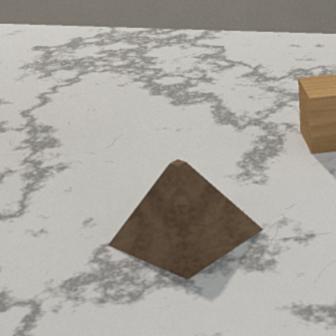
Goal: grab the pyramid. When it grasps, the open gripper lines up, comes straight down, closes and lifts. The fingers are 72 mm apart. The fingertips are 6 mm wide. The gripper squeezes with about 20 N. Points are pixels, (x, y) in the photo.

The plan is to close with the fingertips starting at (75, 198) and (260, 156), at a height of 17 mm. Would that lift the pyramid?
No.
